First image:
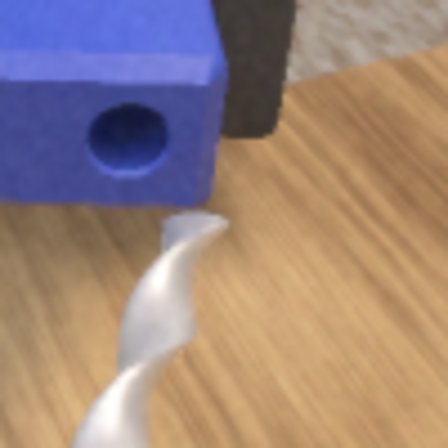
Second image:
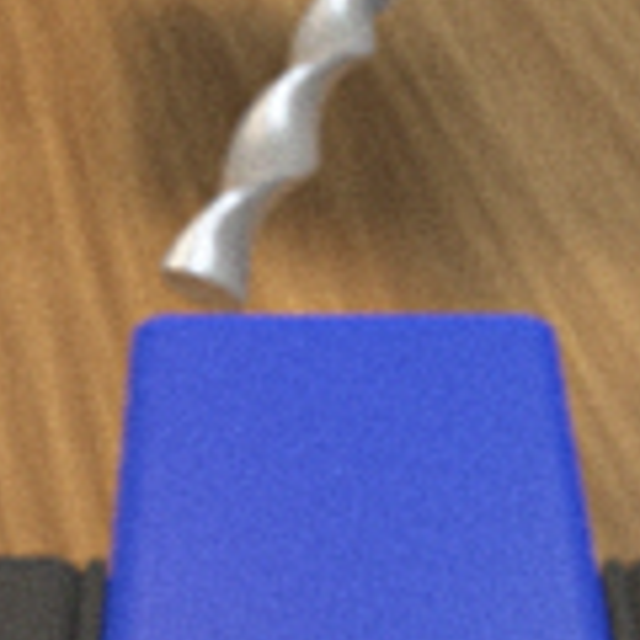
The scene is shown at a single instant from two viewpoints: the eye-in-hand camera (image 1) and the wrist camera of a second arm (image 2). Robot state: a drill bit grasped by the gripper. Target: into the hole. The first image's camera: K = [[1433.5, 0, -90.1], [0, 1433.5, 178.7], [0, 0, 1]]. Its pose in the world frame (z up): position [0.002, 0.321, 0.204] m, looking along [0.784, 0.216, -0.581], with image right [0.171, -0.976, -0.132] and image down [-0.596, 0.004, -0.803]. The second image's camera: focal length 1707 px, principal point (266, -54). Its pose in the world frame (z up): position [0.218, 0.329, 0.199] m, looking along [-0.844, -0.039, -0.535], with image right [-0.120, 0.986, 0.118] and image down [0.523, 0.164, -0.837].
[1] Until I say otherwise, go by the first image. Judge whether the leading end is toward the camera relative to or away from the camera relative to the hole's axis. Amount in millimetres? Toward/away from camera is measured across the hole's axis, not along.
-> away, 4.0 mm
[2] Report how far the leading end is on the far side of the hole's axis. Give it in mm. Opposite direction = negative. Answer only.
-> 4.0
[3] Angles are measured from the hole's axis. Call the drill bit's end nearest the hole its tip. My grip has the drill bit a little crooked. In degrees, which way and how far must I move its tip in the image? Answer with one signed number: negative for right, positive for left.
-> 19°
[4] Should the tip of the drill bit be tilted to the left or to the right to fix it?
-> The tip should be tilted to the left.
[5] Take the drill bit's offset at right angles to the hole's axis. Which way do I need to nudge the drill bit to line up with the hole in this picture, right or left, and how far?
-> Left, 5.8 mm
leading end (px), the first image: (195, 225)
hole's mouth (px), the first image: (128, 141)
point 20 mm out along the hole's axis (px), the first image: (141, 248)
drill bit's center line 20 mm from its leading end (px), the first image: (150, 350)
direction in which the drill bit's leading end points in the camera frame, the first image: [0.36, -0.58, 0.73]
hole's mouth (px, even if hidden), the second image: (289, 390)
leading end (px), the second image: (201, 290)
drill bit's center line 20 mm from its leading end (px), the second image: (283, 138)
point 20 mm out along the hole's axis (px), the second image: (288, 191)
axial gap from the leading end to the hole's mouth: 12.0 mm
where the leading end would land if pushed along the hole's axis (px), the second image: (195, 416)
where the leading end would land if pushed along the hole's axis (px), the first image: (184, 162)
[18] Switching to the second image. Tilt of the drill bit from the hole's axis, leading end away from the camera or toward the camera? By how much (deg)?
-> toward, 3°
